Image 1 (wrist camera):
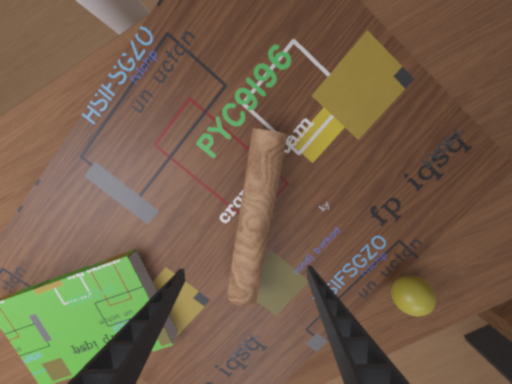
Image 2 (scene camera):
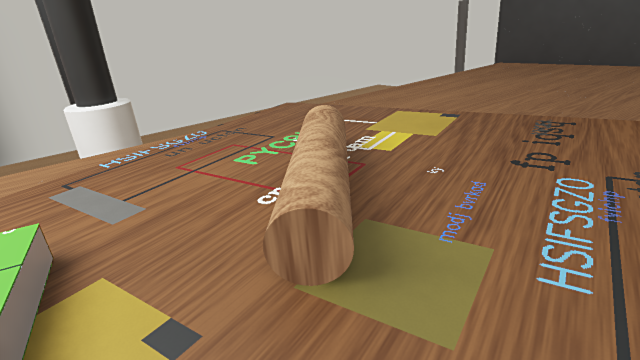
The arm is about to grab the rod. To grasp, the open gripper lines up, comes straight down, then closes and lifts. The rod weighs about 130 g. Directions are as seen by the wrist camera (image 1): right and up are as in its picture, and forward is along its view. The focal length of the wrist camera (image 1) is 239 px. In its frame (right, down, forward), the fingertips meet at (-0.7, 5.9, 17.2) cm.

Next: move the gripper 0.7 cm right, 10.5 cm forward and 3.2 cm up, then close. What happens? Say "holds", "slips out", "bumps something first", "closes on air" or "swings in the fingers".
holds

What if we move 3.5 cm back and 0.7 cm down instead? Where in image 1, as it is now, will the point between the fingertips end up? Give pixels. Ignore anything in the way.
(244, 306)

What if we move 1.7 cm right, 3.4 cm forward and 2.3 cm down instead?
(266, 286)
